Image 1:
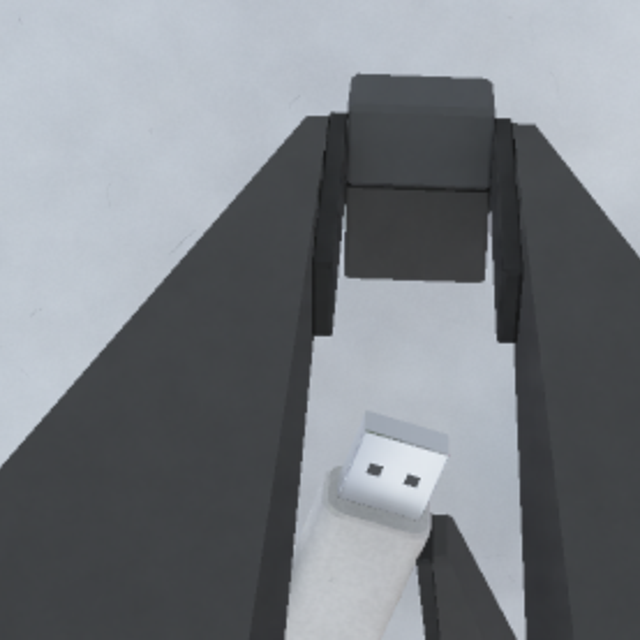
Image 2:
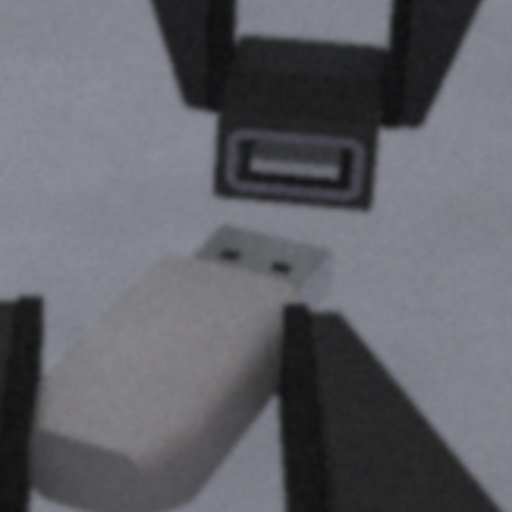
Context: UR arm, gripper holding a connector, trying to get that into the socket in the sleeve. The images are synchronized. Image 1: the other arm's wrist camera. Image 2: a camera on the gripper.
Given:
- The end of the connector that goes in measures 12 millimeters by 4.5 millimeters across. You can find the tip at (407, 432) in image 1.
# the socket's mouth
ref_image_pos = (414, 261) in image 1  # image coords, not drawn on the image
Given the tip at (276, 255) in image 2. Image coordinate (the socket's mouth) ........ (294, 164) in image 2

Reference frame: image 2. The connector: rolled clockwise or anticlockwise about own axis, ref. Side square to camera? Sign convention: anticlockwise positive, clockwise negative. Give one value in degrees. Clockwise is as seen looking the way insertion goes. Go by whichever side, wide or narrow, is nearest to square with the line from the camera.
32
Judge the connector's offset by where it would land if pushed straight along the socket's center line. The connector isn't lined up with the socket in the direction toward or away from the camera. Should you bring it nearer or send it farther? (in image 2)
Farther
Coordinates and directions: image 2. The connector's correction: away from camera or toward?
Away from the camera.
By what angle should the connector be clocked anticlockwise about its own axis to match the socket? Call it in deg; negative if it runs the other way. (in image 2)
0
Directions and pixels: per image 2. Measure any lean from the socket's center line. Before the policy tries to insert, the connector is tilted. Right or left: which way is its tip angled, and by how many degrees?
Right, 17 degrees
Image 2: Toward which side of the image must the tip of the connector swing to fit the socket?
Left
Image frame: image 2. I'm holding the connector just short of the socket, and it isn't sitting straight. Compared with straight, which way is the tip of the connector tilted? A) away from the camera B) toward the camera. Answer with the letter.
B
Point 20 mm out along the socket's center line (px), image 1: (409, 391)
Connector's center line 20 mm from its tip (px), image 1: (360, 542)
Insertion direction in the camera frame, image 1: [0.04, -0.92, -0.40]
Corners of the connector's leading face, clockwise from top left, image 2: (222, 221), (335, 250), (331, 290), (219, 261)
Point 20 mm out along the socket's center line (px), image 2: (279, 251)
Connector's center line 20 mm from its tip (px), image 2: (193, 352)
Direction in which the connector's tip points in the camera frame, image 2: [0.42, -0.43, 0.80]
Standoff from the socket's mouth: 25.0 mm
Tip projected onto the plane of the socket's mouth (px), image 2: (296, 146)
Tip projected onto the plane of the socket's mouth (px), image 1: (414, 270)
